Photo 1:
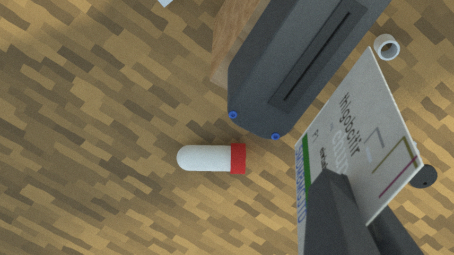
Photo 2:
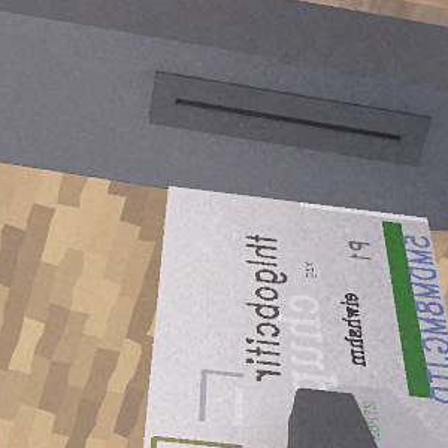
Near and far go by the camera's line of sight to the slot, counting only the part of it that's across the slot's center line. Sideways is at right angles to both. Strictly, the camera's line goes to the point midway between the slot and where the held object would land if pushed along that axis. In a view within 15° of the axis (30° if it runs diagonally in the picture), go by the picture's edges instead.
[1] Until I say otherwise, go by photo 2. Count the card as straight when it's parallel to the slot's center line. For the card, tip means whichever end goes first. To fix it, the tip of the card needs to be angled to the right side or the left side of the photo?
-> It needs to be angled to the left side.
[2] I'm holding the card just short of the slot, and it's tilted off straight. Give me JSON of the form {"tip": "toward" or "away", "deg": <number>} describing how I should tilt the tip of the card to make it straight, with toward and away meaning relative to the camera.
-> {"tip": "away", "deg": 6}
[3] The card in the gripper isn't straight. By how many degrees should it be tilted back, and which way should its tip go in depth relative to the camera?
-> 6°, tip away from the camera
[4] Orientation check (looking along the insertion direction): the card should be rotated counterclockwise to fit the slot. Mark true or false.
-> False
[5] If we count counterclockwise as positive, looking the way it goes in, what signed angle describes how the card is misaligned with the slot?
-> 2°
